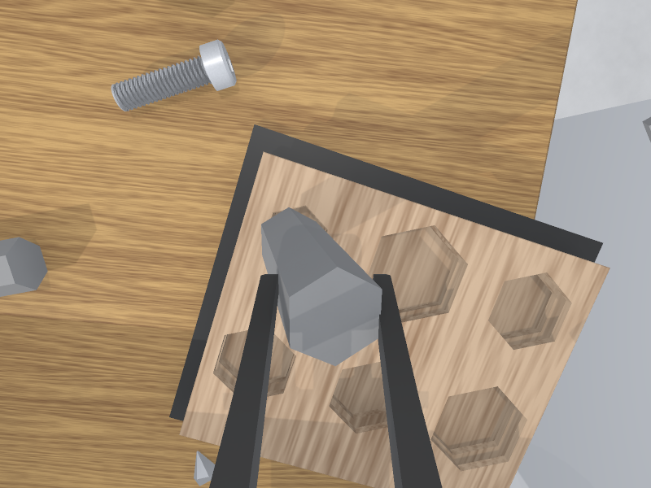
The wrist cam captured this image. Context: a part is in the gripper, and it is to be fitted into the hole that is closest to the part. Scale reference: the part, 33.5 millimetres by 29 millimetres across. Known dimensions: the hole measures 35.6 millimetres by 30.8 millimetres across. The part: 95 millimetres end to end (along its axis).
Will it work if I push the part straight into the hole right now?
No. Tilt the part's rear end 12° to the left and 6° toward the top of the picture, pivoting on its tip. Turn it 19° clockwise, as seen from its rear end. Shift the part 3 mm to the right and 1 mm toward the bottom of the picture. Then guide it straight in.
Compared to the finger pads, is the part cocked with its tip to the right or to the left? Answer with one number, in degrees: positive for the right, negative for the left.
-14
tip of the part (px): (289, 238)
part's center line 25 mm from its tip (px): (297, 252)
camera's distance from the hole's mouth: 22.5 cm
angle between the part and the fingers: 28°
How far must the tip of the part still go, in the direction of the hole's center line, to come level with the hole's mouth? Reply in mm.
Hard to tell when looking along the axis: about 6 to 30 mm. A look from the side would settle it.
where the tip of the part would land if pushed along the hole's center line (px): (290, 235)
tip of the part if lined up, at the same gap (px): (294, 240)
